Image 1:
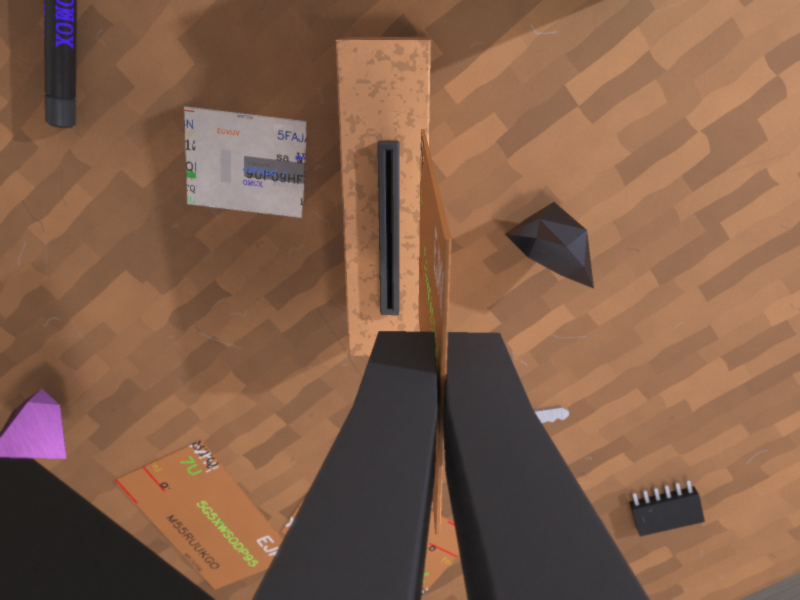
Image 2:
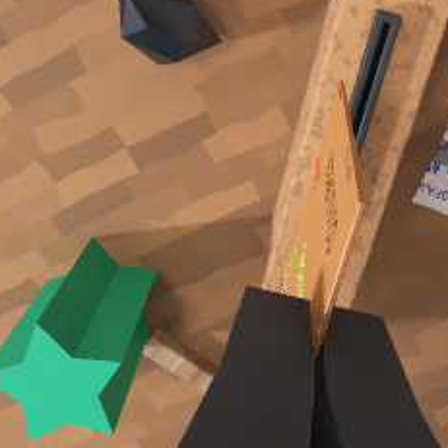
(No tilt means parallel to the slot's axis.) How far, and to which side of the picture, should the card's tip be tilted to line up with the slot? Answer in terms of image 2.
2° to the left

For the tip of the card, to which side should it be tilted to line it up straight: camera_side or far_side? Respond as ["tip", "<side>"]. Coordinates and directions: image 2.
["tip", "camera_side"]

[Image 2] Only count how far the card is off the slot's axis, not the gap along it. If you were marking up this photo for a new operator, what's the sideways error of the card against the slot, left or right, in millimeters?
Left, 14.8 mm

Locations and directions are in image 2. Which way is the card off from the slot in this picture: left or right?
left

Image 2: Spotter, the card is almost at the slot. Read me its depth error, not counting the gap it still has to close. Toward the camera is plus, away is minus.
-5.5 mm

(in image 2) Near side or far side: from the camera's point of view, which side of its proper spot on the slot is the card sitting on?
Far side
